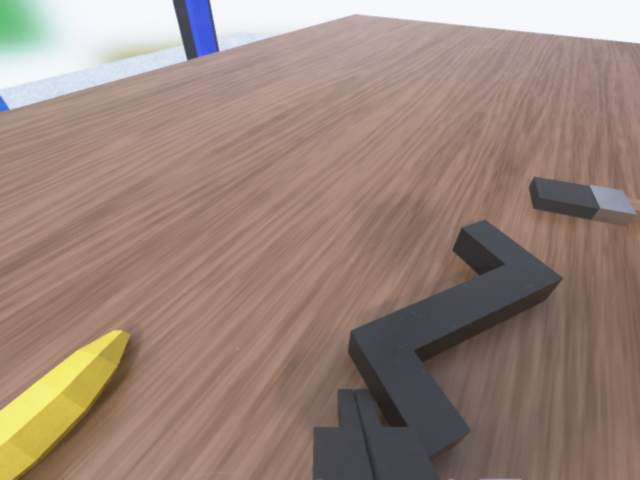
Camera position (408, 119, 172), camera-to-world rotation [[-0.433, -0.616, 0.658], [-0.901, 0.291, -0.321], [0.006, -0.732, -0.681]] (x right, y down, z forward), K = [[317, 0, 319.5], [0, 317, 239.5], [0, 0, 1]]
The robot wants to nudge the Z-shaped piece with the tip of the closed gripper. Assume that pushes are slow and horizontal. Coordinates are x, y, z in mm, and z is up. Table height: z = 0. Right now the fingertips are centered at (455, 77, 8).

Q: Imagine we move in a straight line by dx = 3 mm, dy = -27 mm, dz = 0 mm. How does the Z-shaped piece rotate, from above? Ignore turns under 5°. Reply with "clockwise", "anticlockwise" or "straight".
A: straight

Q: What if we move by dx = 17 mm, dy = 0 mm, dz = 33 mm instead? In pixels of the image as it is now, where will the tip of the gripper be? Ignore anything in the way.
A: (339, 335)

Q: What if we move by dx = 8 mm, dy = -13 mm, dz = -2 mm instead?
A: (367, 375)

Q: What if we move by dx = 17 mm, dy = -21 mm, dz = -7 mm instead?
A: (369, 359)
